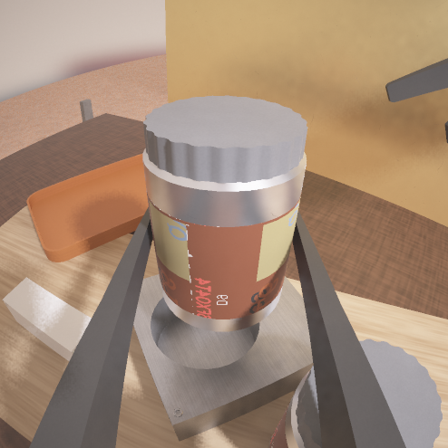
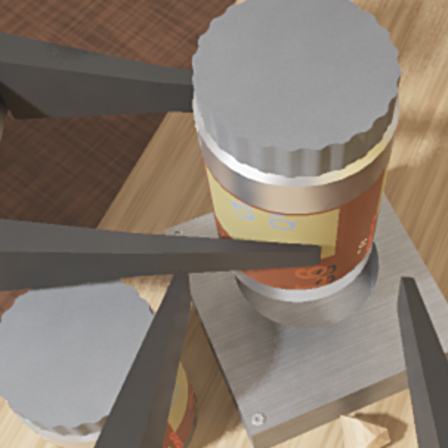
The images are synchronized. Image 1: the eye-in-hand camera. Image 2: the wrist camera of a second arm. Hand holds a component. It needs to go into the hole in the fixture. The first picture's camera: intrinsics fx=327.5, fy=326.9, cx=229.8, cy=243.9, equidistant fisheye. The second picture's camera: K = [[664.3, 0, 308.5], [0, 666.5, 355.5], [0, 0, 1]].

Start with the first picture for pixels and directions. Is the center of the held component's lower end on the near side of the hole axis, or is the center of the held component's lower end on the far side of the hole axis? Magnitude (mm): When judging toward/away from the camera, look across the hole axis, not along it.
near side, 4.9 mm
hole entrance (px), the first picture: x=204, y=320
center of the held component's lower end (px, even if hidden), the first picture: x=221, y=284
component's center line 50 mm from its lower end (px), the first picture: x=223, y=207
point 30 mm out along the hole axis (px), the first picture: x=203, y=290
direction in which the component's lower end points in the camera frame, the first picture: [-0.03, 0.76, 0.65]
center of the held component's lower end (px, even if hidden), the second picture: x=296, y=234
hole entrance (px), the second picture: x=306, y=261
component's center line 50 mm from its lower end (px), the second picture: x=296, y=158
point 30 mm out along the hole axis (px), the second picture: x=307, y=227
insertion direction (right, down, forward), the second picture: [-0.02, 0.37, 0.93]
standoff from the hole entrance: 40.2 mm
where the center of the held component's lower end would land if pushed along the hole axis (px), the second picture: x=296, y=280
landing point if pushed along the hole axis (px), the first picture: x=220, y=326
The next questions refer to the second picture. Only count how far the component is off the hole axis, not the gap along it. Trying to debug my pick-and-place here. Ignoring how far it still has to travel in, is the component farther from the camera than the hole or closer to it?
Closer
